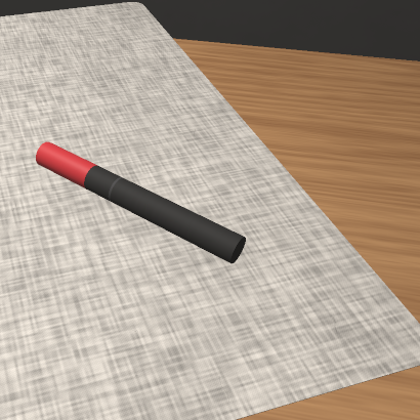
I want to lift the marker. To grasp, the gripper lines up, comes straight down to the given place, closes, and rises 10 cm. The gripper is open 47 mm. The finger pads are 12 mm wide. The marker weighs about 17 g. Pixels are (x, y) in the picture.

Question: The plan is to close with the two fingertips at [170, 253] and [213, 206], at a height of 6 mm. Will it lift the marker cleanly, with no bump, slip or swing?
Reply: Yes.
